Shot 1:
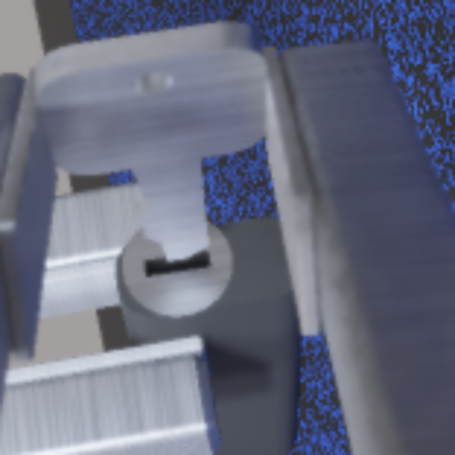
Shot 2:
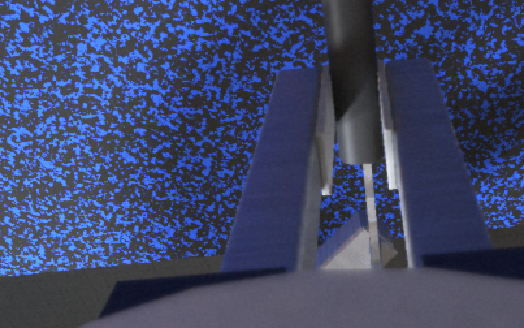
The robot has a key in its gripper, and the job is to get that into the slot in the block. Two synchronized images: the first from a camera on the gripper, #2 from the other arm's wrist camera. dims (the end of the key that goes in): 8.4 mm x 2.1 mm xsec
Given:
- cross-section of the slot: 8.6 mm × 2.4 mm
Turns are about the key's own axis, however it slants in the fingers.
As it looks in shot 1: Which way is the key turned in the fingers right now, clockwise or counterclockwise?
counterclockwise
